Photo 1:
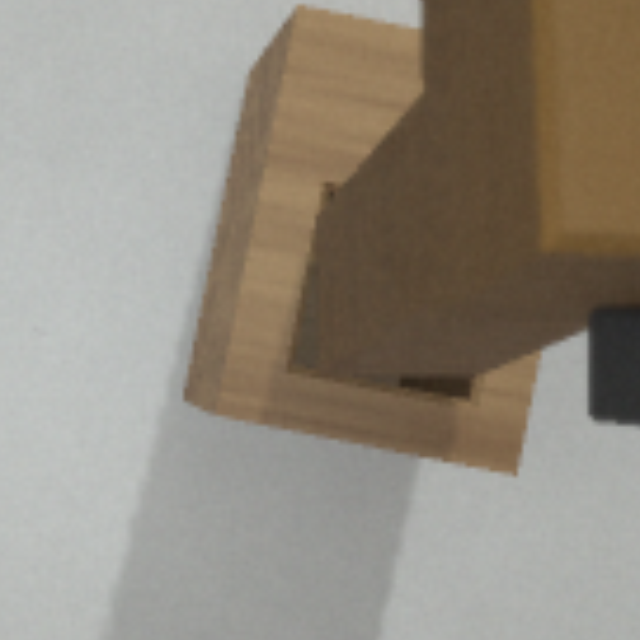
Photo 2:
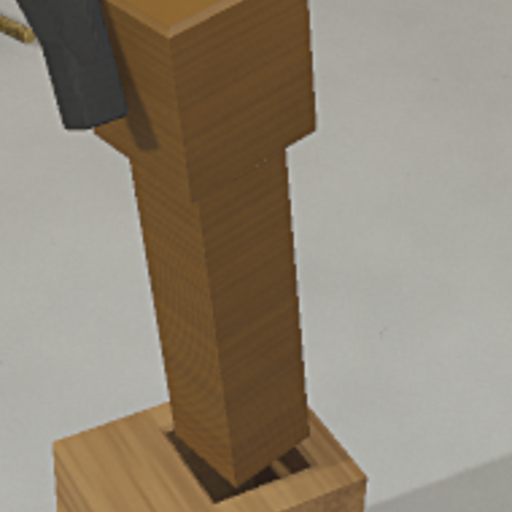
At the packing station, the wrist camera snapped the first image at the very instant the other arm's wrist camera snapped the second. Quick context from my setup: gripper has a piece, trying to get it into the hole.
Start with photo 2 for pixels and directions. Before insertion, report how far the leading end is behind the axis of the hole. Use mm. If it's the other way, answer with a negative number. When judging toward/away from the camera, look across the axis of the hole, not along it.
-1
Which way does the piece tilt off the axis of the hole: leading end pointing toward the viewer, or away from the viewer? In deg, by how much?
Away, 4 degrees
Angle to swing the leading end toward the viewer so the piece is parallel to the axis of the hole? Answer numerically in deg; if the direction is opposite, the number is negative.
4
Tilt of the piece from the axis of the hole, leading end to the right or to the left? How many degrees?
Right, 6 degrees
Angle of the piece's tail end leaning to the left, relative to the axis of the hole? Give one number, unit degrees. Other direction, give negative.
6
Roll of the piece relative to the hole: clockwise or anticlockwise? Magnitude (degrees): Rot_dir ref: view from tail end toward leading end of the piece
Anticlockwise, 11 degrees
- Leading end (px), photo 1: (396, 296)
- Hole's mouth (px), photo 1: (400, 295)
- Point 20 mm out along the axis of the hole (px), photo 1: (434, 291)
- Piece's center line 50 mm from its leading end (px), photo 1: (507, 216)
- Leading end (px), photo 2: (242, 436)
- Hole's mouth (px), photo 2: (237, 446)
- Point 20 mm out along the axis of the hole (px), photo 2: (240, 371)
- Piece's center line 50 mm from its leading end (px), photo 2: (218, 247)
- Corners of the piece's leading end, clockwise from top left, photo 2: (175, 435), (248, 386), (310, 437), (236, 489)
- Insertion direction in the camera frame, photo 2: [-0.03, 0.81, 0.59]
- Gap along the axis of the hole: 4 mm
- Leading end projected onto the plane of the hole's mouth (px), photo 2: (242, 449)
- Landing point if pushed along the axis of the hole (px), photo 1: (391, 297)
